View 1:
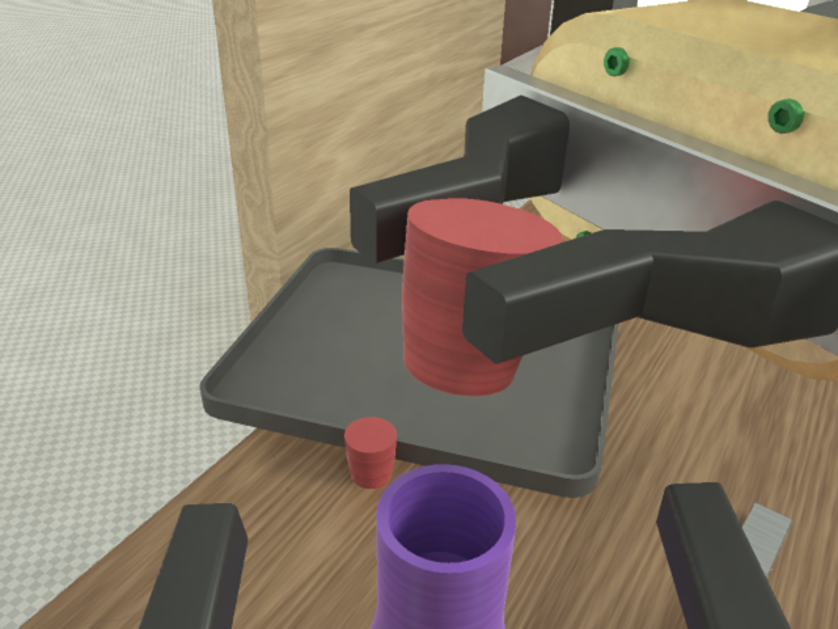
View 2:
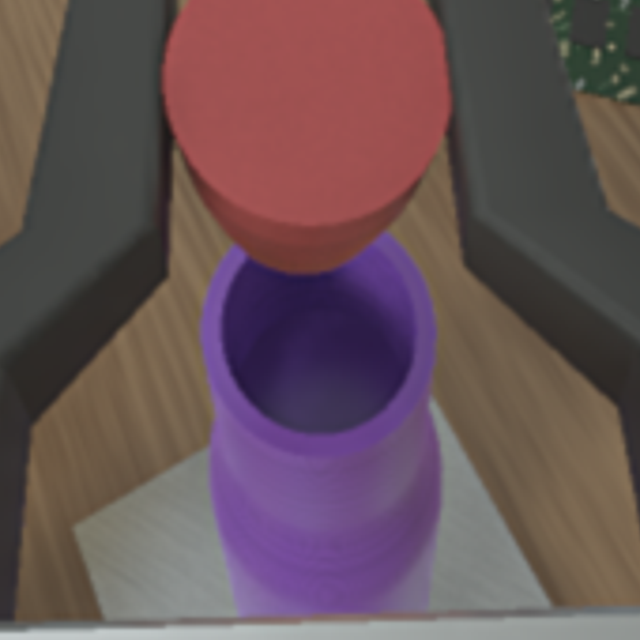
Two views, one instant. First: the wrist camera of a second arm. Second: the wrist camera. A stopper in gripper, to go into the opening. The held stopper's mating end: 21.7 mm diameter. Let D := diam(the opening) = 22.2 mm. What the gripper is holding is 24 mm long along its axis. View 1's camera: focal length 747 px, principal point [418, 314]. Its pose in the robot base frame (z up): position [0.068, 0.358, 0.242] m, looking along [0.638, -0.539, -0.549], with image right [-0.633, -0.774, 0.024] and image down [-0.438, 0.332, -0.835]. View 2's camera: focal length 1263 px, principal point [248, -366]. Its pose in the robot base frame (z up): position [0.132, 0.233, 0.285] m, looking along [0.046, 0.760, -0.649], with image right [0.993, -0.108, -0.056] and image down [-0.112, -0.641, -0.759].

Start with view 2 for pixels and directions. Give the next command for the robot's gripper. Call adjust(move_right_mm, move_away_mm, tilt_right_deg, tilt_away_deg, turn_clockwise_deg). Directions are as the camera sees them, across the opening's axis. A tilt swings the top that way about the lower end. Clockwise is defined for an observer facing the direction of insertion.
adjust(0.9, -0.1, -2, 9, 0)
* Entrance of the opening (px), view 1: [446, 514]
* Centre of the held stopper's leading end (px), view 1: [458, 365]
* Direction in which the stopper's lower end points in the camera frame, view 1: [-0.14, 0.89, 0.43]
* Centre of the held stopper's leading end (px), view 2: [300, 170]
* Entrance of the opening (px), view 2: [318, 324]
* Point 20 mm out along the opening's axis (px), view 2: [314, 245]
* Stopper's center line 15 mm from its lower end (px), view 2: [304, 114]
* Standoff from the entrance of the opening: 35.8 mm
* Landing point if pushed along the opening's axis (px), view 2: [310, 323]
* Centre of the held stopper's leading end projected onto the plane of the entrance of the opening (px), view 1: [448, 517]

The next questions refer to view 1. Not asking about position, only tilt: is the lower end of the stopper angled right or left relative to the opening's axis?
Left

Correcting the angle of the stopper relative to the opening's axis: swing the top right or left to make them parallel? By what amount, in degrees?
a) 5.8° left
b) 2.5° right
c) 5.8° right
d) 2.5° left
a

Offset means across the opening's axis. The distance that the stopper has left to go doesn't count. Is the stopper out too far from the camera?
No
